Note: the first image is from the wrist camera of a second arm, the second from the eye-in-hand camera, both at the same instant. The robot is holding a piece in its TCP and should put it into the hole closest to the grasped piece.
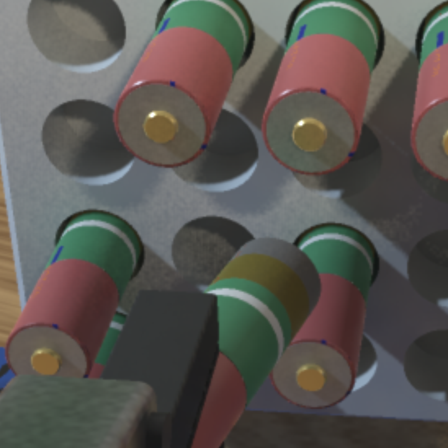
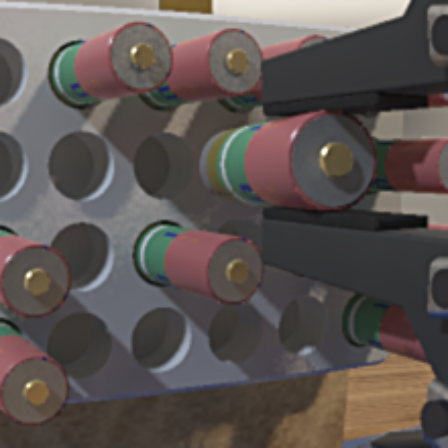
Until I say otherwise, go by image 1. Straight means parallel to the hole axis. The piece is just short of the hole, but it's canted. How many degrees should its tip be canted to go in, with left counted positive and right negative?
+13.4°

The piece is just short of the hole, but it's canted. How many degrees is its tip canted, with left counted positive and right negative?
-13.4°

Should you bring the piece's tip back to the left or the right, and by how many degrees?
The left, 13.4°

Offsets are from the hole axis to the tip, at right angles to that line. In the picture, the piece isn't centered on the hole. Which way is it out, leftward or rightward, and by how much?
Leftward, 4.4 mm

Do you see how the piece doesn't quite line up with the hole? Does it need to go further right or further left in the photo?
It needs to go further right.

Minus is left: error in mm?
-4.4 mm
